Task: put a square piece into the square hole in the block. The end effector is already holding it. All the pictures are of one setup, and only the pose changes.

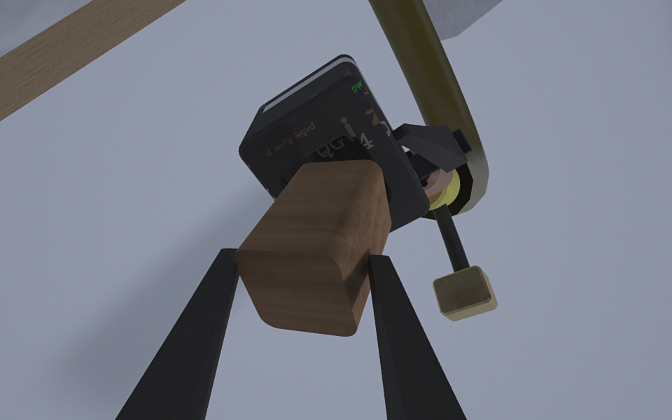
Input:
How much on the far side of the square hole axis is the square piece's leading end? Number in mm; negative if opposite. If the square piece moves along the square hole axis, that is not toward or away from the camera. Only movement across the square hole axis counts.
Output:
0.4
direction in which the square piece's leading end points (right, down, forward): [0.31, -0.57, 0.76]

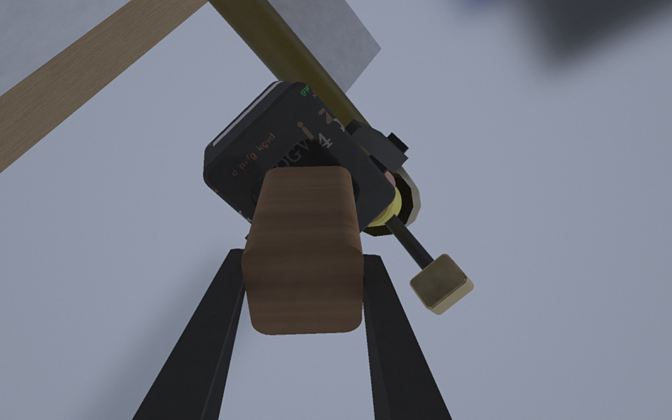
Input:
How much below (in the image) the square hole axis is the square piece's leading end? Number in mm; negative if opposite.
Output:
2.5
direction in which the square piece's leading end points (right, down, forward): [-0.03, -0.51, 0.86]

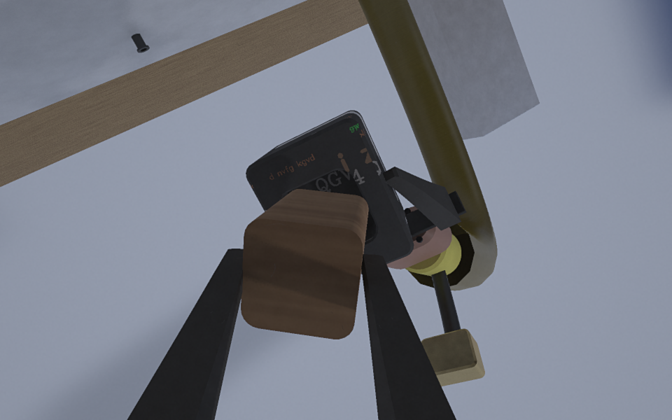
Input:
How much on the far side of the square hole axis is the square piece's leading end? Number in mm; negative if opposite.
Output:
0.3
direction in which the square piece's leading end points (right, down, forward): [0.11, -0.21, 0.97]
